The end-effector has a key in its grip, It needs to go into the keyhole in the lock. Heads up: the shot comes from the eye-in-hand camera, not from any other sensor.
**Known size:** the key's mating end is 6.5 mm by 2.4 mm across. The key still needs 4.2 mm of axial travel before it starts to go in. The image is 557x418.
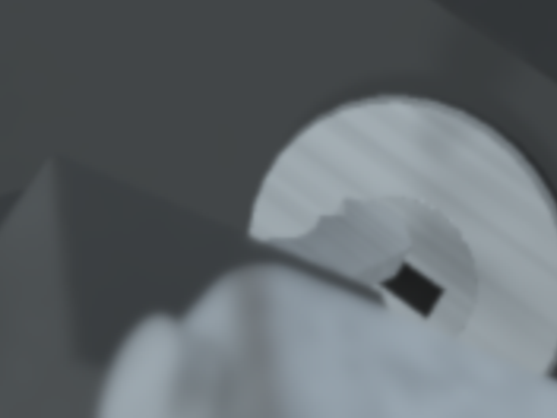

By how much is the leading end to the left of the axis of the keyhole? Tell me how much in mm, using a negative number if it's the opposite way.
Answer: -0.4

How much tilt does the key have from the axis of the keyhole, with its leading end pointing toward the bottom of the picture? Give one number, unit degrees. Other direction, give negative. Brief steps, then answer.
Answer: Leading end at [385, 226]
10 mm back along its center line: [321, 254]
If it were straight, that would be at [319, 266]
The difference has a component of 12.8 px toward the top of the picture
At about 14.28 px/mm, that's 12.8 / 14.28 = 0.9 mm
Its back end leans asin(0.9 / 10) = 5° that way, so its leading end points toward the bottom of the picture
Final answer: 5

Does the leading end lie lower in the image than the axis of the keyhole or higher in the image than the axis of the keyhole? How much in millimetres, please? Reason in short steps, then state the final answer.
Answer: Leading end at [385, 226], keyhole at [399, 277]
Gap along the axis ≈ 4.2 mm
Pushed straight in, it lands at [410, 210]
Its miss has a component of 68.7 px toward the top of the picture
Scale that way ≈ 12.96 px/mm
Offset = 68.7 / 12.96 = 5.3 mm
Final answer: 5.3 mm higher

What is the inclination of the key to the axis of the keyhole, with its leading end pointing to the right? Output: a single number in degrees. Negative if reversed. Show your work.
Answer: Leading end at [385, 226]
10 mm back along its center line: [321, 254]
If it were straight, that would be at [319, 266]
The difference has a component of 0.8 px to the right
At about 13.63 px/mm, that's 0.8 / 13.63 = 0.1 mm
Its back end leans asin(0.1 / 10) = 1° that way, so its leading end points to the left
Final answer: -1
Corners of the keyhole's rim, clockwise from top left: [370, 235], [446, 289], [427, 320], [353, 266]
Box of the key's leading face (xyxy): [366, 204, 404, 247]
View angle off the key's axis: 27°
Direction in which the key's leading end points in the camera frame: [0.55, -0.33, 0.77]
